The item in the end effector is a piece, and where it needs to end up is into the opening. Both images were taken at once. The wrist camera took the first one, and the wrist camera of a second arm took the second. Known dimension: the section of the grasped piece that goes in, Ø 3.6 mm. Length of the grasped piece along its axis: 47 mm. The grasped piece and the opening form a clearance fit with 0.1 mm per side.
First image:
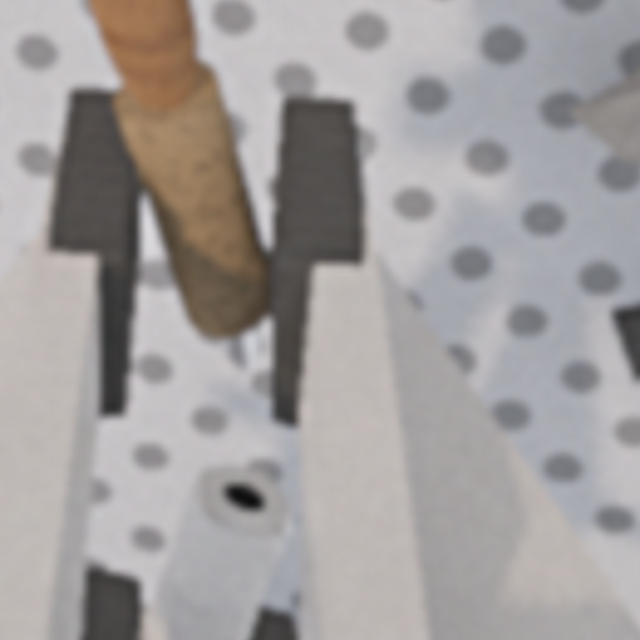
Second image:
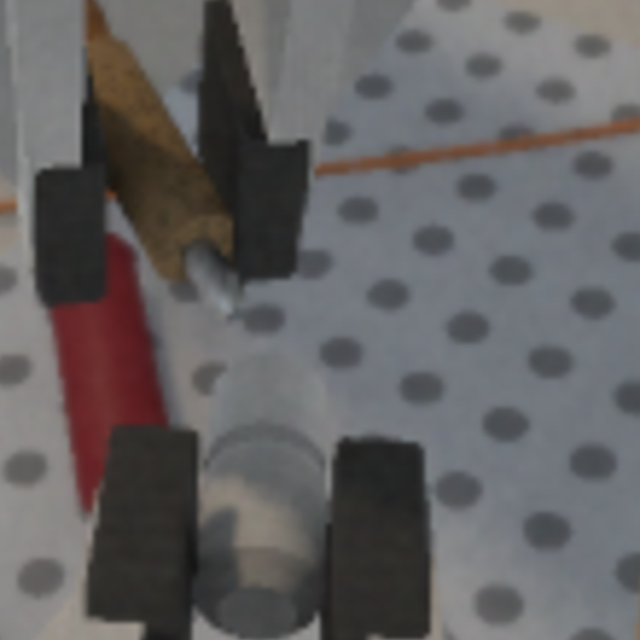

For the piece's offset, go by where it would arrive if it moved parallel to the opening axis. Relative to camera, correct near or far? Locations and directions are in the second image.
Near
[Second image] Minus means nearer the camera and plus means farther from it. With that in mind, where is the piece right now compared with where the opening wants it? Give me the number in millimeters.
+1.4 mm
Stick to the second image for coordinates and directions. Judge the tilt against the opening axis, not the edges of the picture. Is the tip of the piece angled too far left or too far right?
Too far right
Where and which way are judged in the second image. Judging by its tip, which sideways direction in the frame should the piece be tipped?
Left
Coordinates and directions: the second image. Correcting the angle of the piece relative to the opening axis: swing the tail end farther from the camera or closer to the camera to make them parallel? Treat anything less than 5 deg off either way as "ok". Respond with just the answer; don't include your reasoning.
farther
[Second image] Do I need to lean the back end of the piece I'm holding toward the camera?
No.
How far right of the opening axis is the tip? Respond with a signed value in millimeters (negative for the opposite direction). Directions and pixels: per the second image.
-3.4
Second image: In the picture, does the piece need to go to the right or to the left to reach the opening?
It needs to go to the right.
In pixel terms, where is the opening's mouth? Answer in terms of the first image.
[244, 497]
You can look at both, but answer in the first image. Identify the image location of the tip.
[249, 362]
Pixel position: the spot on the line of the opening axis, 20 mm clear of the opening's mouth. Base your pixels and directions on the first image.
[312, 310]
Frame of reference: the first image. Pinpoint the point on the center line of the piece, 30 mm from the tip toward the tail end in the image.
[171, 106]
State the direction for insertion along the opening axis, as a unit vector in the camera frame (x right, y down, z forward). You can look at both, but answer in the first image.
[-0.29, 0.91, 0.30]
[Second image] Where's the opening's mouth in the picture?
[269, 397]
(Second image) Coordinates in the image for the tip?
[235, 314]
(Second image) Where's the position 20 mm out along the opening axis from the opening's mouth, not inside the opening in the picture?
[278, 255]
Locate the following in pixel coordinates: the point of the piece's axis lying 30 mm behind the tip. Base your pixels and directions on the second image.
[100, 82]
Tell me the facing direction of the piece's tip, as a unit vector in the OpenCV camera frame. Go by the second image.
[0.44, 0.72, -0.54]
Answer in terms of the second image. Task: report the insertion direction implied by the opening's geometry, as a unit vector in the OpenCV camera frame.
[-0.04, 0.58, -0.81]
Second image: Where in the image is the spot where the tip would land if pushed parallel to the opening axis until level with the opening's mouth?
[227, 408]
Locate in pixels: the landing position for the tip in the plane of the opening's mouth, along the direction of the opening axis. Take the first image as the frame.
[208, 478]
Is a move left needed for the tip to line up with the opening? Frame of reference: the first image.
no
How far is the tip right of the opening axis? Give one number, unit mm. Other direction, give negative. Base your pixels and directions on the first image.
-3.6
